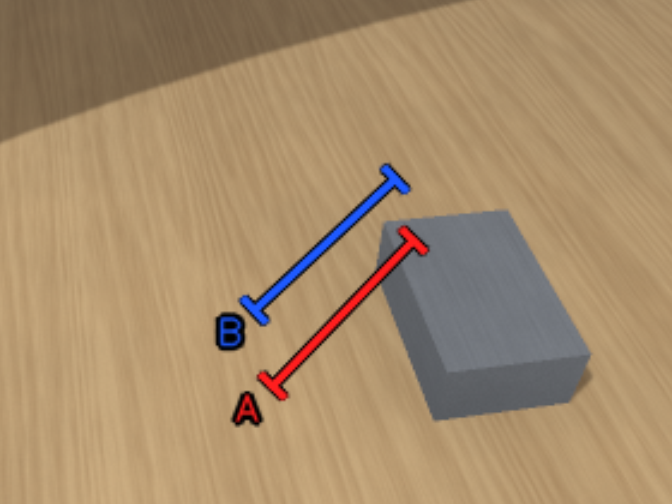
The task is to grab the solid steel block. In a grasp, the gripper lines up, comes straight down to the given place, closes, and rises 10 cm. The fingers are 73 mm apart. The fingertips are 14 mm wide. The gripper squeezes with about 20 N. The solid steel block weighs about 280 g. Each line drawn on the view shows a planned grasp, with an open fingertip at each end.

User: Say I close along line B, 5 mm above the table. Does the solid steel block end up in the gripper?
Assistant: No.
